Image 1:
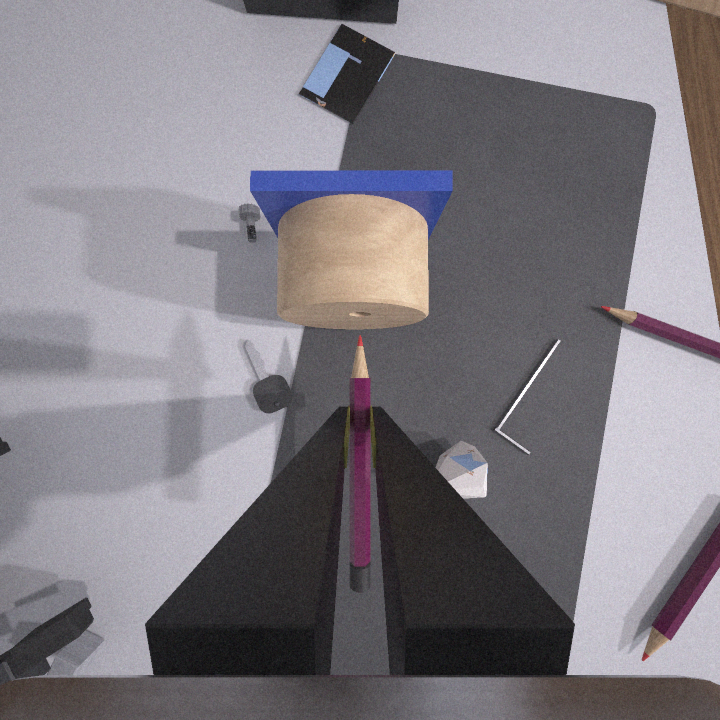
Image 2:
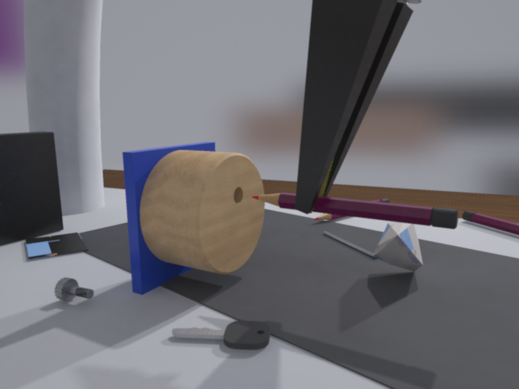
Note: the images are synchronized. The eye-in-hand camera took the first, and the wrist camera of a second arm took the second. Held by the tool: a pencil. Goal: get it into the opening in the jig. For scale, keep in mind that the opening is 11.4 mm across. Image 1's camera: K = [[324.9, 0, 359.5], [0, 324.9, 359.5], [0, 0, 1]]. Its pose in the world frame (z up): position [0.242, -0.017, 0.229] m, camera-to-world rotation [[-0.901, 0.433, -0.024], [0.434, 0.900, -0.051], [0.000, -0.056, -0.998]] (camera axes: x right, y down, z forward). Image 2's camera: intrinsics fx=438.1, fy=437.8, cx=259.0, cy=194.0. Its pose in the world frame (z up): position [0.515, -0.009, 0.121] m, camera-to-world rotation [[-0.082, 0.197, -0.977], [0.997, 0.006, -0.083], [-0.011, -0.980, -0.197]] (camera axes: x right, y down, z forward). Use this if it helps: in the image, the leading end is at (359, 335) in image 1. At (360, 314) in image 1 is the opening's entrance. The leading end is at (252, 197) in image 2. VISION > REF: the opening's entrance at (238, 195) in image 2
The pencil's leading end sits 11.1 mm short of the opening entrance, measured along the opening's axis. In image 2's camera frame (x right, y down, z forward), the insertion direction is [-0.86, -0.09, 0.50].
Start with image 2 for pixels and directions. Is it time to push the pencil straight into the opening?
Yes. It's lined up and straight, so push it straight in.
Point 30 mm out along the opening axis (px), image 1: (360, 372)
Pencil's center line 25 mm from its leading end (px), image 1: (359, 384)
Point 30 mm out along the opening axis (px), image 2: (277, 199)
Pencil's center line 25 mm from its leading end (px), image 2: (286, 200)
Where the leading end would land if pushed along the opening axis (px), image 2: (238, 195)
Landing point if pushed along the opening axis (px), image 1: (359, 314)
